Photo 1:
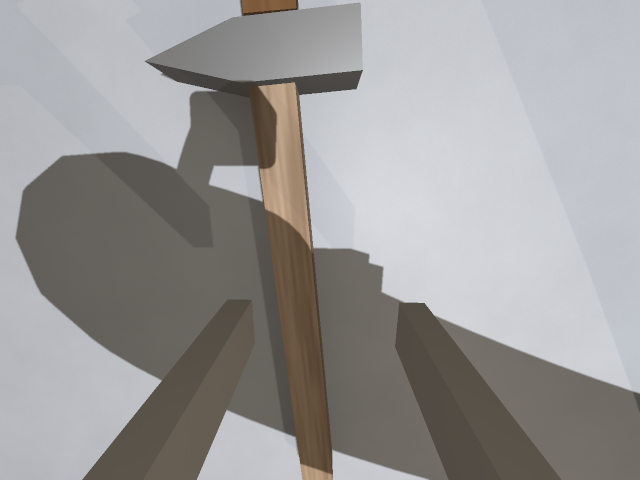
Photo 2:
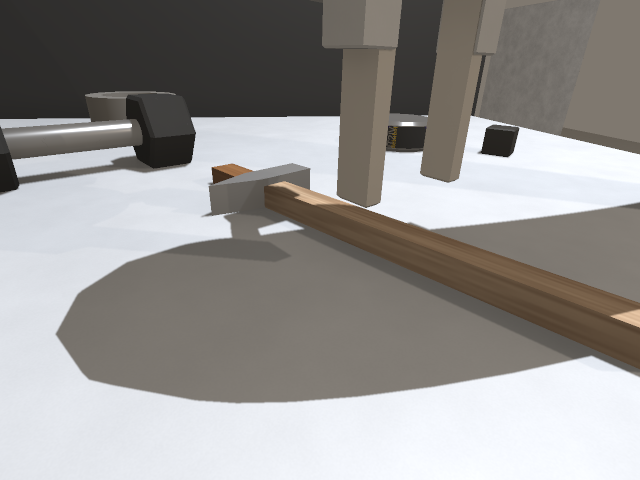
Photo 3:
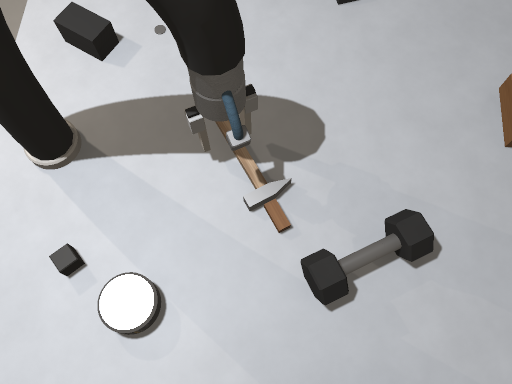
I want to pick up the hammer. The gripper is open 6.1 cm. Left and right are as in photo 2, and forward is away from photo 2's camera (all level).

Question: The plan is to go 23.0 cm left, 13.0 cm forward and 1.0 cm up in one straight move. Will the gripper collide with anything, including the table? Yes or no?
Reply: Yes
